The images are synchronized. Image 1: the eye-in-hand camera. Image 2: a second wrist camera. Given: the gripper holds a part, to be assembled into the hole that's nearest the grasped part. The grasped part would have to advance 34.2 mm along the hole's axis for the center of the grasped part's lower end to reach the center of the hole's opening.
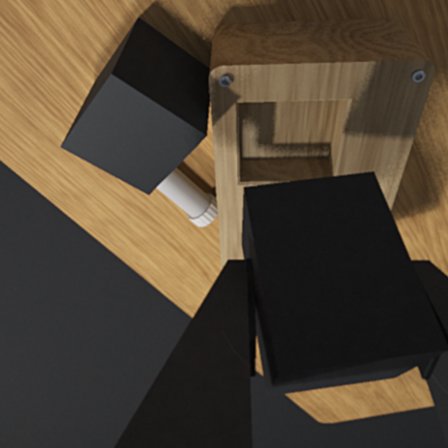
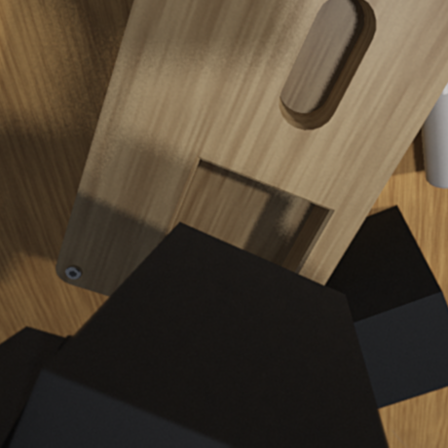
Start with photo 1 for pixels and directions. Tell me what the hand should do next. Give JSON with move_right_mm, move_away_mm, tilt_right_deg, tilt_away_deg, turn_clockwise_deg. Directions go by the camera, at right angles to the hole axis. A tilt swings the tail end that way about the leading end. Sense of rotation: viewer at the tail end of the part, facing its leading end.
{"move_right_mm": 0.1, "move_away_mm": 0.0, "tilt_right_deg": -5, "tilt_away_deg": -15, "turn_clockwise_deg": 0}
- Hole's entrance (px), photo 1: [289, 145]
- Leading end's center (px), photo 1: [300, 211]
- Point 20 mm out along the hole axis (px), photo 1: [295, 181]
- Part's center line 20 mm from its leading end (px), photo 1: [316, 271]
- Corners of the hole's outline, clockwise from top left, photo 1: [238, 103], [348, 101], [334, 182], [239, 183]
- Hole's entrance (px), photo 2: [240, 241]
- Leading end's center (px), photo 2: [227, 335]
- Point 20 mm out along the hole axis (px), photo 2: [233, 289]
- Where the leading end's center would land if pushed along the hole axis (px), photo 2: [240, 241]
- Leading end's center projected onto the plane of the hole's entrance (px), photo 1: [289, 145]
